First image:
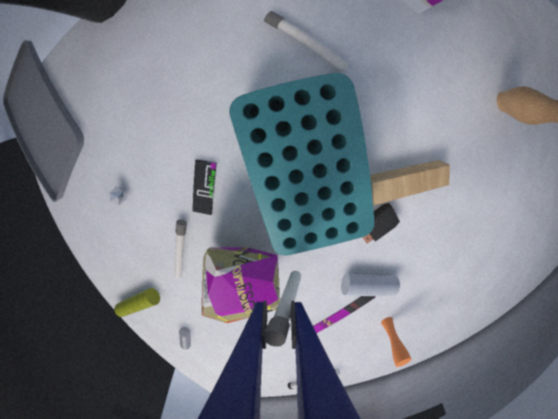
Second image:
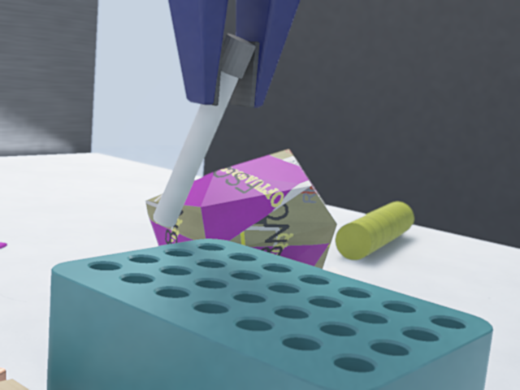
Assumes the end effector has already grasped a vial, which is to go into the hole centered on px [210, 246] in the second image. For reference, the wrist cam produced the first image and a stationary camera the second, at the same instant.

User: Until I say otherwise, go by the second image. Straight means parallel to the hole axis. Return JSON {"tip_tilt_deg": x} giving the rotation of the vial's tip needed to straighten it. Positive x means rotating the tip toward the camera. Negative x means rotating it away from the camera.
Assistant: {"tip_tilt_deg": 8.7}
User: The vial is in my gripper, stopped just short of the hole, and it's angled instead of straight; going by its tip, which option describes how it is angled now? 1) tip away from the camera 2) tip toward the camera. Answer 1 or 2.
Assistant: 1
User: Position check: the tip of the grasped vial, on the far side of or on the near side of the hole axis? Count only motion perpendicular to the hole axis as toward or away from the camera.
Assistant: far side
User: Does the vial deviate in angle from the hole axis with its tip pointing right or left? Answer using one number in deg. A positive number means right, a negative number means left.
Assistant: -18.3
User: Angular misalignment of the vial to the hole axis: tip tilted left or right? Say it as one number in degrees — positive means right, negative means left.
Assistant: -18.3
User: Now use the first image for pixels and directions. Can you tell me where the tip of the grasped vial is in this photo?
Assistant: (295, 275)
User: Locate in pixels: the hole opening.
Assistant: (290, 243)
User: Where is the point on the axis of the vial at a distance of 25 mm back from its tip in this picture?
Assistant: (290, 291)
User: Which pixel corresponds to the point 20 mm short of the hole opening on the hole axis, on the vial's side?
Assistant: (291, 261)
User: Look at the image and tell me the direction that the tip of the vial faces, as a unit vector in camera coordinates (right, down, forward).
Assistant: [0.20, -0.14, 0.97]
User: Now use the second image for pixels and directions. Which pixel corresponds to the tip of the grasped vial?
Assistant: (163, 221)
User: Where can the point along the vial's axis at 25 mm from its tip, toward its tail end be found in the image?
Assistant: (189, 162)
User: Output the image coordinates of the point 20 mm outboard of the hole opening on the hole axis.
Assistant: (215, 189)
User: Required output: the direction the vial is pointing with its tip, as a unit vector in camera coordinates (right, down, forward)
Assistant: [-0.40, 0.87, 0.28]
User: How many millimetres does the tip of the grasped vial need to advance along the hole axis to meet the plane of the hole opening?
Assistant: 3.0 mm
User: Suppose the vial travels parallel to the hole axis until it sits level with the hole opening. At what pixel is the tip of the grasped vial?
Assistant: (162, 229)
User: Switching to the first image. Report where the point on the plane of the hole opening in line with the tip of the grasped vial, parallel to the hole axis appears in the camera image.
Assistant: (295, 272)
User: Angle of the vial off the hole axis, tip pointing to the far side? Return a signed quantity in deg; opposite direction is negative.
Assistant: +17.6
